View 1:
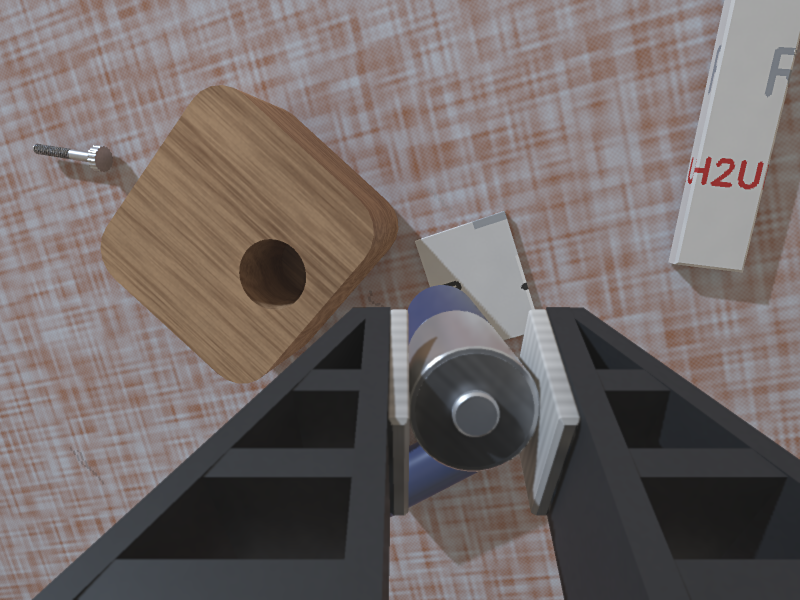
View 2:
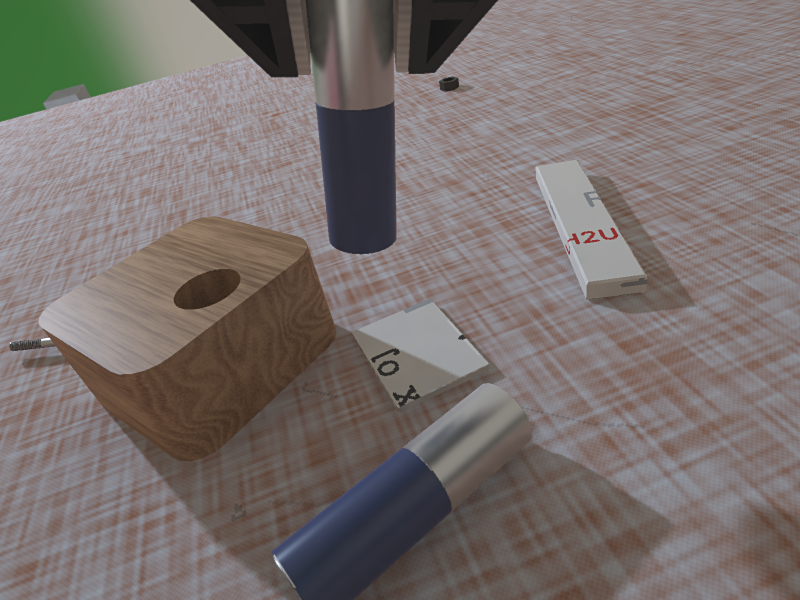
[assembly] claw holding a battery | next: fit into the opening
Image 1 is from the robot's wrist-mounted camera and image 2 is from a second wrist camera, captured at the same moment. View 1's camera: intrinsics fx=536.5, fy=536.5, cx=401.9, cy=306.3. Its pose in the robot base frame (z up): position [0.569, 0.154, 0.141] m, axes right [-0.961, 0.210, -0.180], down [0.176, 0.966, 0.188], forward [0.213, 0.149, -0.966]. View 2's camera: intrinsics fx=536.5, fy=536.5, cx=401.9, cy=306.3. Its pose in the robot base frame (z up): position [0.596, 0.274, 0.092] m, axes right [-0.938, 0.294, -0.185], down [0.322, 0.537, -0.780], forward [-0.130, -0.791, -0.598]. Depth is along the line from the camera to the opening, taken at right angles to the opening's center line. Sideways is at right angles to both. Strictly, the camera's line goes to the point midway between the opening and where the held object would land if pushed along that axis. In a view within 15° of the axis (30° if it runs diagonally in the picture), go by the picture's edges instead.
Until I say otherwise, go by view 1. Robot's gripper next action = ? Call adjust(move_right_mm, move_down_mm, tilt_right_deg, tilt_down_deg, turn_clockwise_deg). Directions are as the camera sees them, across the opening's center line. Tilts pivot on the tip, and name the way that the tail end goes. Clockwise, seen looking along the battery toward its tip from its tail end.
adjust(-39.2, -7.1, -10, 1, 0)
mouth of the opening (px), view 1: (272, 274)
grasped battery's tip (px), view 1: (441, 320)
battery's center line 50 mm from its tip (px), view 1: (474, 411)
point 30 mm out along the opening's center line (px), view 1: (199, 297)
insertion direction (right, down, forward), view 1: [0.18, -0.19, 0.97]
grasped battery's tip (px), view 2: (363, 238)
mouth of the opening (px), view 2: (207, 288)
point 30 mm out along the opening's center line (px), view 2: (147, 169)
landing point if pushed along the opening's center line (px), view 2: (371, 270)
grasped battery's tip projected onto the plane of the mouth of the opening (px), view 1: (445, 312)

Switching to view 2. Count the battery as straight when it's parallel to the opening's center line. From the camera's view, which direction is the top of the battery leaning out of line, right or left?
Right

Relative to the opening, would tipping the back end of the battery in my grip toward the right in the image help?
No

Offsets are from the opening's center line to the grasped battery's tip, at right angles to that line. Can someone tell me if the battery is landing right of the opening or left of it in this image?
It's landing right of it.

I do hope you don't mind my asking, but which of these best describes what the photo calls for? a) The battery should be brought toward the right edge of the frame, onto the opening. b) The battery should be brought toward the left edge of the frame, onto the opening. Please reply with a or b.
b
